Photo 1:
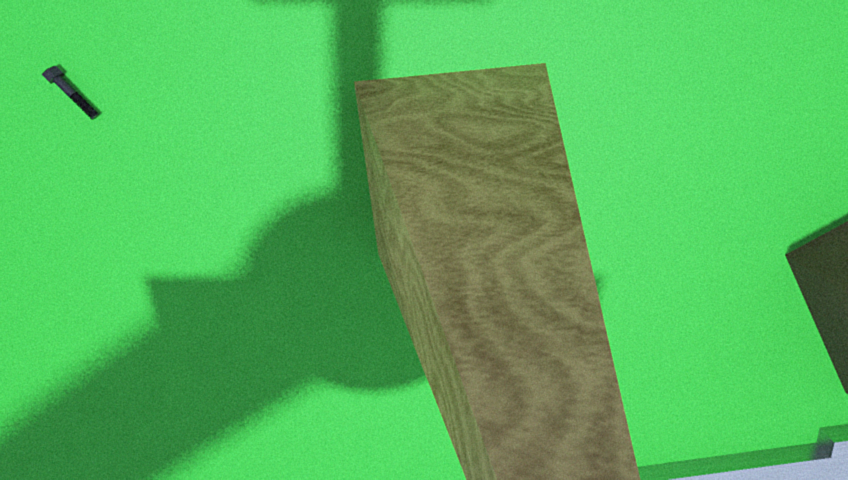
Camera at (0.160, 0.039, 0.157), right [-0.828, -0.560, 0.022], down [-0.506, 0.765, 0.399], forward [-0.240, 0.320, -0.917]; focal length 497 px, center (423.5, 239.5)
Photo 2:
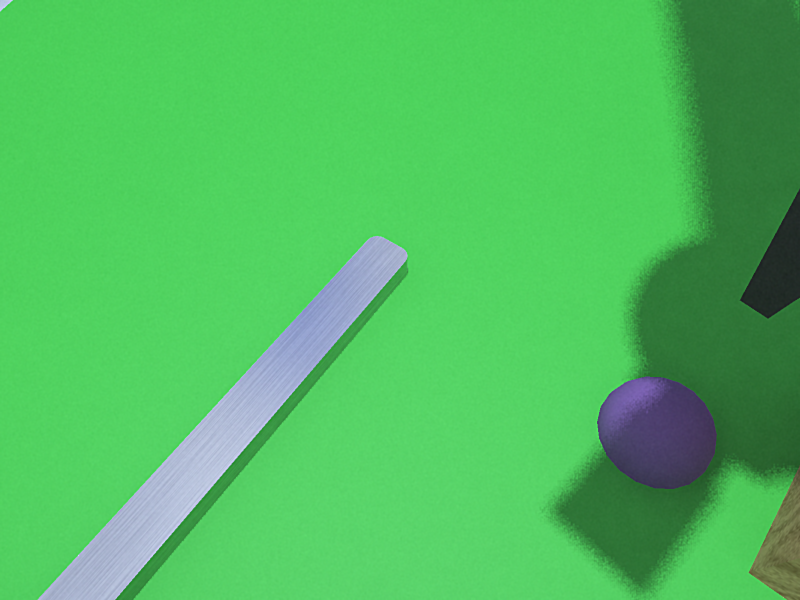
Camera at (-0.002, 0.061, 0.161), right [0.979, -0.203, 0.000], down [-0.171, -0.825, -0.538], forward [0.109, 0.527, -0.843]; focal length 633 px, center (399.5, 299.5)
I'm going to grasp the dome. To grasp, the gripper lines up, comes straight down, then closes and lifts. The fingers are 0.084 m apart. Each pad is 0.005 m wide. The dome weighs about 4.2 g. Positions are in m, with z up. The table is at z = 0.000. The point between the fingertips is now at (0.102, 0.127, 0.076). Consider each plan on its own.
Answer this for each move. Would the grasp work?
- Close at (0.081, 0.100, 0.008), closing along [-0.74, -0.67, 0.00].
No.
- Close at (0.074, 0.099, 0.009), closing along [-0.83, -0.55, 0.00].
No.
